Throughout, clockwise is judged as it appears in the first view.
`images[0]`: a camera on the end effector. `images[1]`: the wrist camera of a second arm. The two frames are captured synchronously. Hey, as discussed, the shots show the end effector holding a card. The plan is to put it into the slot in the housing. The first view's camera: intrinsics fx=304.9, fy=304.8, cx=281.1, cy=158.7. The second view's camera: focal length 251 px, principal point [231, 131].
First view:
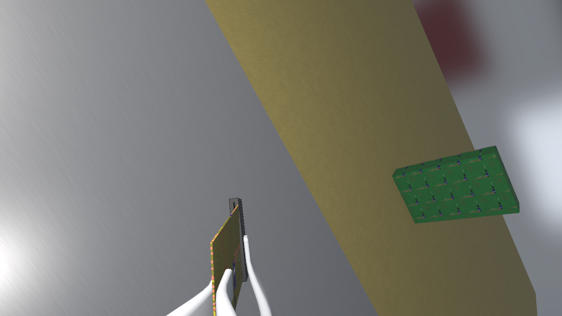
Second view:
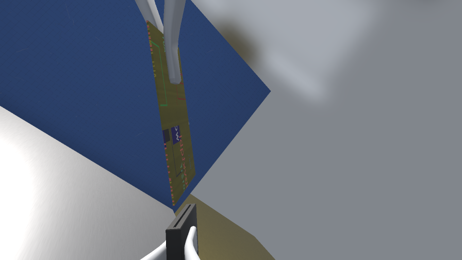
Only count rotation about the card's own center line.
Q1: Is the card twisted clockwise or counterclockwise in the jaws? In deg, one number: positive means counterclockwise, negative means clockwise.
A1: 0
